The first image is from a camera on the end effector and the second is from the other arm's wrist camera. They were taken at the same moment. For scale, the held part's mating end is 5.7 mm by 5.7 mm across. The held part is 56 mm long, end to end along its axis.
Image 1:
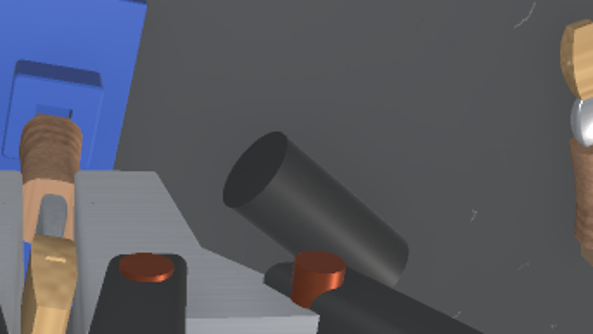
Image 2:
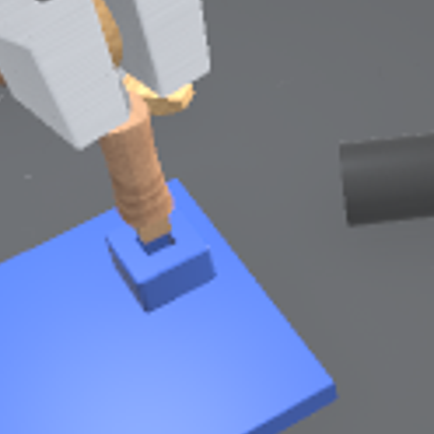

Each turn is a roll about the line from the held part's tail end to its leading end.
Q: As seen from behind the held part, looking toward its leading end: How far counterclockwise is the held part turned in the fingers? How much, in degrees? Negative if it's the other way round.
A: -9.5

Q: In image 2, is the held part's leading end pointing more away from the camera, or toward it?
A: Away

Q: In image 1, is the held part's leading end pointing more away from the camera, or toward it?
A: Away

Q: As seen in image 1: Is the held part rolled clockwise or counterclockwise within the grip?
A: Clockwise

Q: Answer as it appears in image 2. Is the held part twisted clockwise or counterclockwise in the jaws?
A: Clockwise

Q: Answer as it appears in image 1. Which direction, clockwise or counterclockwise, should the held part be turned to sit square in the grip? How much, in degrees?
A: Counterclockwise, 9.5 deg
